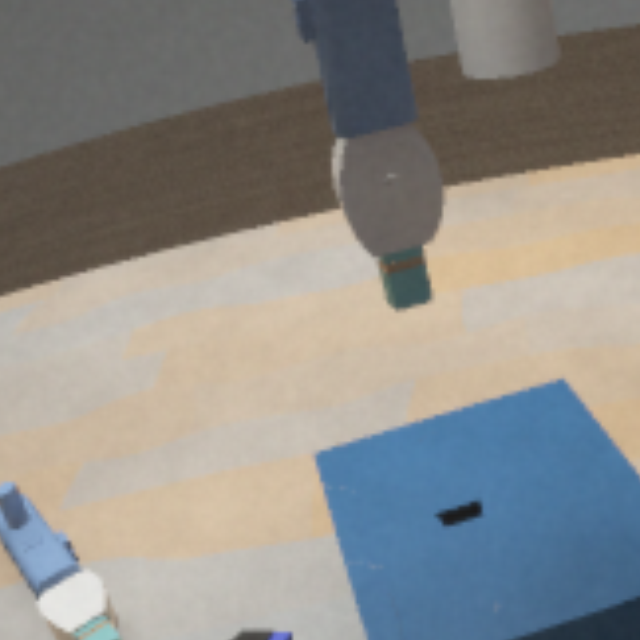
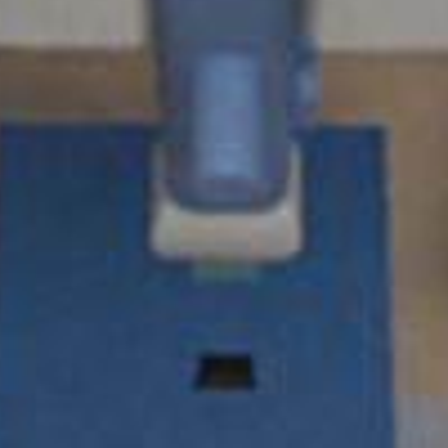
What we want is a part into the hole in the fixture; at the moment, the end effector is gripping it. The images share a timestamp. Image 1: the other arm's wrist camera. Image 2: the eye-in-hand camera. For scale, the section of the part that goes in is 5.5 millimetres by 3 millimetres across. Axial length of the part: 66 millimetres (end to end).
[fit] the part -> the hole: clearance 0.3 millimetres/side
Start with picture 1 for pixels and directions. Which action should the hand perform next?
It's lined up and straight, so guide it straight in.
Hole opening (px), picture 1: (461, 514)
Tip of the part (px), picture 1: (412, 302)
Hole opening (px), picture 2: (225, 371)
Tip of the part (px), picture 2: (226, 264)
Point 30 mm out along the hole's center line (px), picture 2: (226, 266)
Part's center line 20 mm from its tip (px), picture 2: (227, 169)
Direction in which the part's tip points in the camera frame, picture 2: [-0.03, 0.40, 0.92]
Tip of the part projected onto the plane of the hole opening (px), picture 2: (225, 371)
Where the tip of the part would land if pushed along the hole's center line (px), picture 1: (461, 514)
